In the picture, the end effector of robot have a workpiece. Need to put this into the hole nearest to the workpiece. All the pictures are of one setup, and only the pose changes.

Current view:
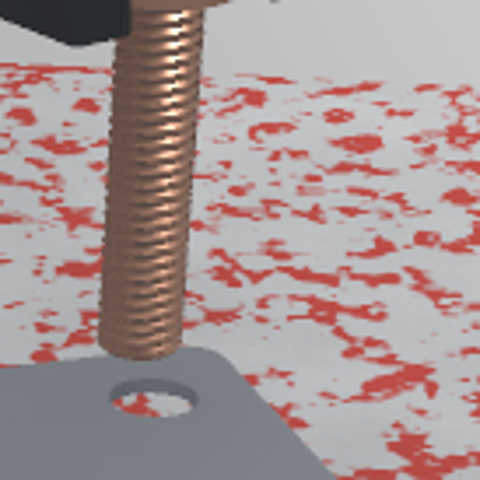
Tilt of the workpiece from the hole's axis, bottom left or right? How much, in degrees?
1° left

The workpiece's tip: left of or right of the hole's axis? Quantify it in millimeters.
3.2 mm left
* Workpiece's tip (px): (138, 342)
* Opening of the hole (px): (153, 397)

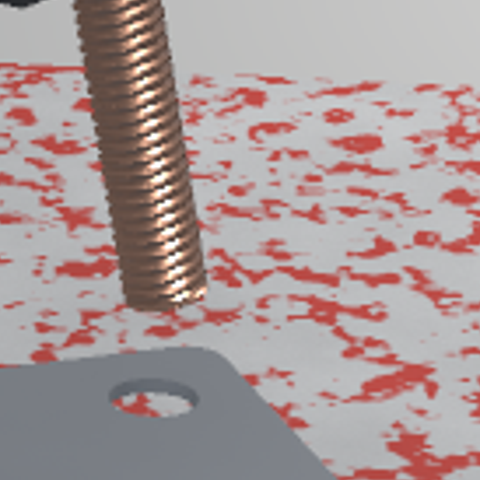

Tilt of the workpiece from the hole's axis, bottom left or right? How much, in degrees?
12° right

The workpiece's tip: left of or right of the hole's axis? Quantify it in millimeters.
1.4 mm right
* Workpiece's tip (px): (166, 295)
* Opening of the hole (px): (153, 397)

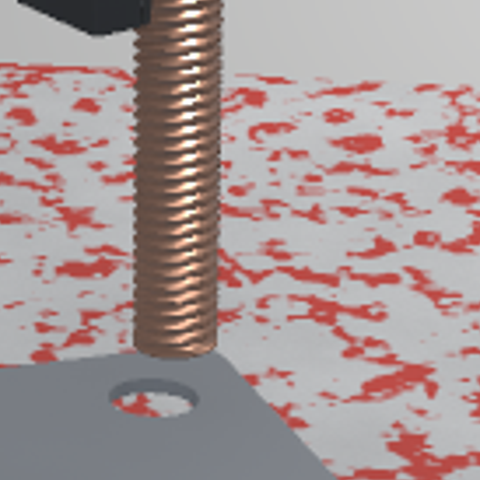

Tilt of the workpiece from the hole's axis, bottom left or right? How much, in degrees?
2° right

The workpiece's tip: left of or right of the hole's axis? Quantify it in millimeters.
3.4 mm right
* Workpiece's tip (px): (174, 345)
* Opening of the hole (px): (153, 397)

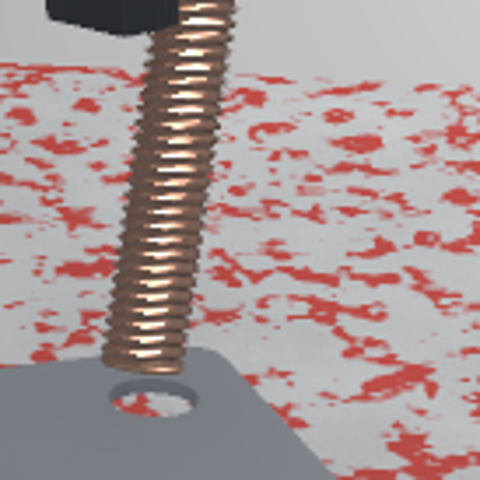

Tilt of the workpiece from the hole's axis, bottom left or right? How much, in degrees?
6° left

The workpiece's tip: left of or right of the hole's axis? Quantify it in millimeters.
2.5 mm left
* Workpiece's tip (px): (141, 366)
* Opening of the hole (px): (153, 397)

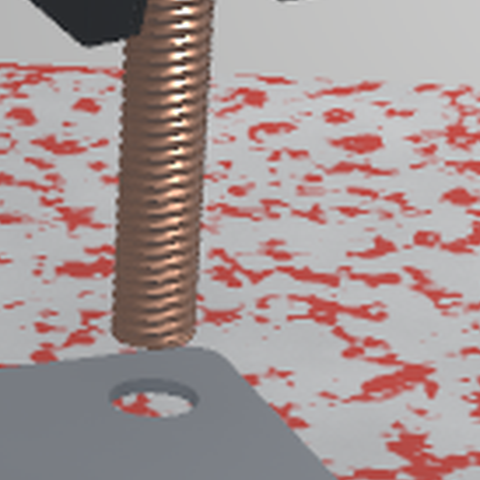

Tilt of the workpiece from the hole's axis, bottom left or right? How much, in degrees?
0°

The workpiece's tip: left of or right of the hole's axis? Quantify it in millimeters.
0.7 mm left
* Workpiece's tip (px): (152, 333)
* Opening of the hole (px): (153, 397)
